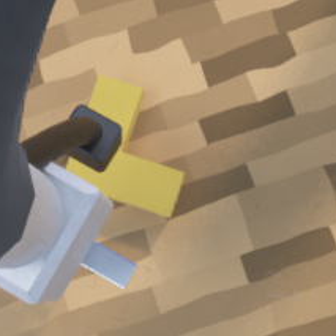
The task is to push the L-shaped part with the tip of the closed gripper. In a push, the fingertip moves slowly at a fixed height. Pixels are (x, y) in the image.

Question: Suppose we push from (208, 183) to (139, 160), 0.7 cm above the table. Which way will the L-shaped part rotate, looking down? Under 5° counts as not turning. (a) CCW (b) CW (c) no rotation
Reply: c
